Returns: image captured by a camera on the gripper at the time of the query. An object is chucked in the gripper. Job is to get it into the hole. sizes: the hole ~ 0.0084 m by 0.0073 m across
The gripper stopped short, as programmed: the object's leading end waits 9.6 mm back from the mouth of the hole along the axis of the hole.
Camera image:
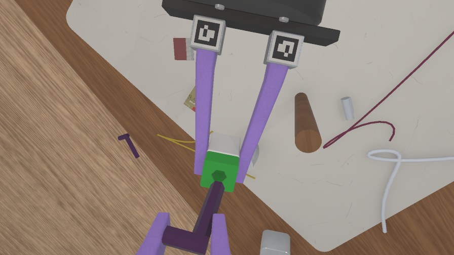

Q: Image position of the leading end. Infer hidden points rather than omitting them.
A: (217,186)

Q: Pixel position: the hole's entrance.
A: (218,176)

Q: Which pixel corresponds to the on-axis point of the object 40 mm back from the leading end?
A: (197,245)

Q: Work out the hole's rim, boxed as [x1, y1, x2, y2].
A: [211, 170, 226, 182]

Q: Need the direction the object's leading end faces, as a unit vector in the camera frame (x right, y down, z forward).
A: [0.18, -0.38, 0.91]

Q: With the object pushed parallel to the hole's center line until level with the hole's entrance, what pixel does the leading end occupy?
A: (219,175)

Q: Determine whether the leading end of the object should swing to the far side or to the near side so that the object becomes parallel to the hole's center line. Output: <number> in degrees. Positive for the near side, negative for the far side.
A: 0

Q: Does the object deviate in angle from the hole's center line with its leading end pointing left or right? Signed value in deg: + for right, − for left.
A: 6
